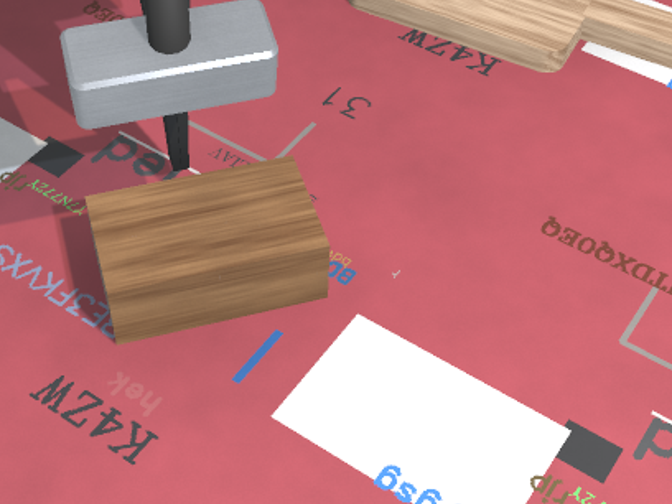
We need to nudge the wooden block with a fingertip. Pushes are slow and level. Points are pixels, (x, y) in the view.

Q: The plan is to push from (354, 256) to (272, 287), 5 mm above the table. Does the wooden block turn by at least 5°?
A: Yes.
